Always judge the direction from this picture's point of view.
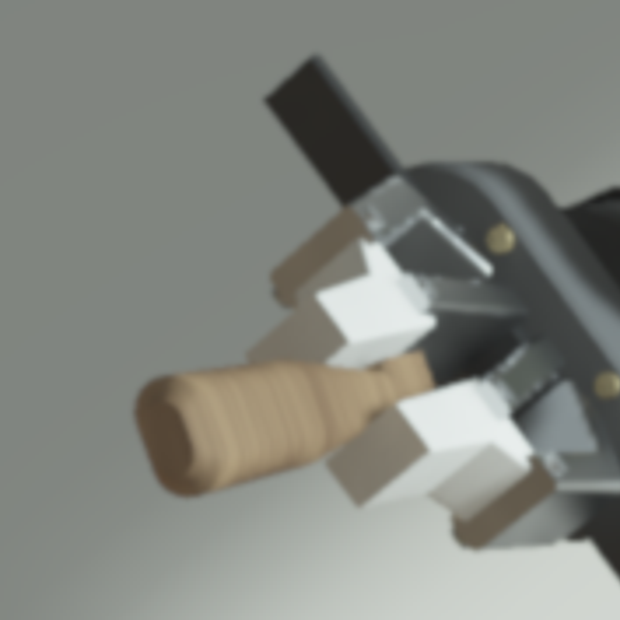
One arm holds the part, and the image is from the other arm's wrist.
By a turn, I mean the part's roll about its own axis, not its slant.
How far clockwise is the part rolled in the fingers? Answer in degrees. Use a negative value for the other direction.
+18

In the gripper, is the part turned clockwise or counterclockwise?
Clockwise
